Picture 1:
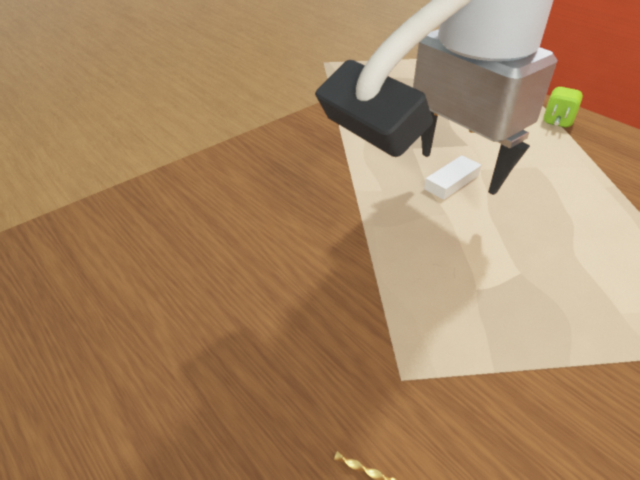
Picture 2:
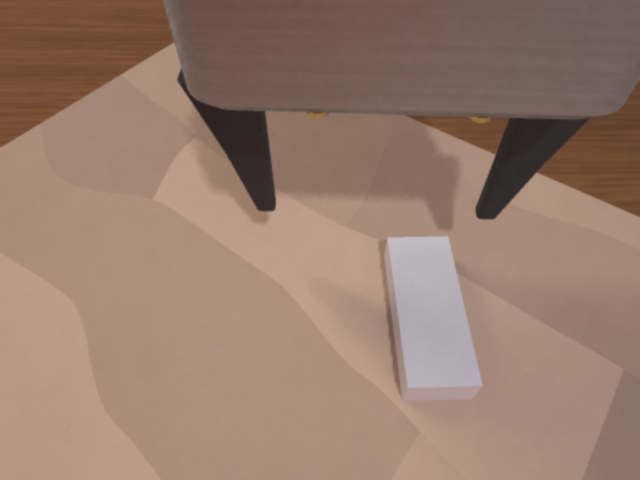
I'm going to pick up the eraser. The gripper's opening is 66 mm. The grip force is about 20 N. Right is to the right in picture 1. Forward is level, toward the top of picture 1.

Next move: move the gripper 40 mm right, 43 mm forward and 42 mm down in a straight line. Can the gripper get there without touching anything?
No
